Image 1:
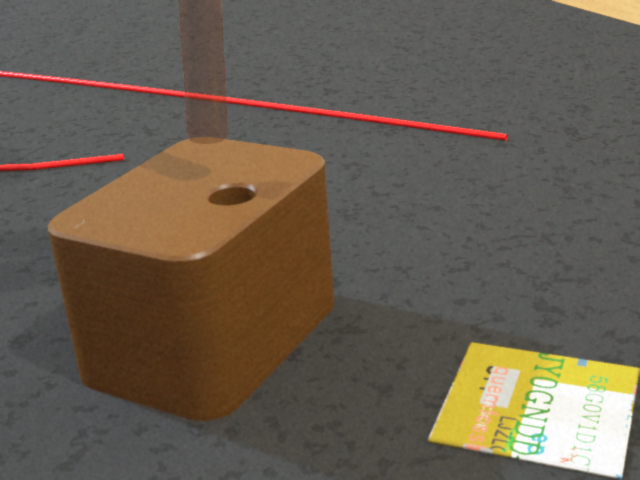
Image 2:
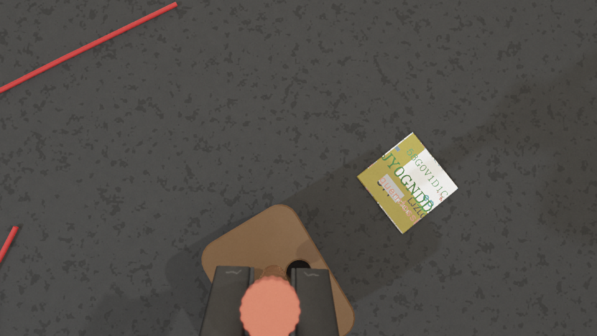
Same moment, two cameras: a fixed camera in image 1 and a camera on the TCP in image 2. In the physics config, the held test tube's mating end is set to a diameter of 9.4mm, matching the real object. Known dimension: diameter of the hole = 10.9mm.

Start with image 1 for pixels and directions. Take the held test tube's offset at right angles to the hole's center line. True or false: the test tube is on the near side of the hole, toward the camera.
False
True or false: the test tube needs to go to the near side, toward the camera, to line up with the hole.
True
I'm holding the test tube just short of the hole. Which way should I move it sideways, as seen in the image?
Right.
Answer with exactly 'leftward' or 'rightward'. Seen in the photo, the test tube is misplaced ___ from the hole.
leftward
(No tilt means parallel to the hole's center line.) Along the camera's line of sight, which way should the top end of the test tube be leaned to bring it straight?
Toward the camera
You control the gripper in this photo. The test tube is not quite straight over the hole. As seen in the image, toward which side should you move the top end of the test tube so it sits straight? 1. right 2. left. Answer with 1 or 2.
2
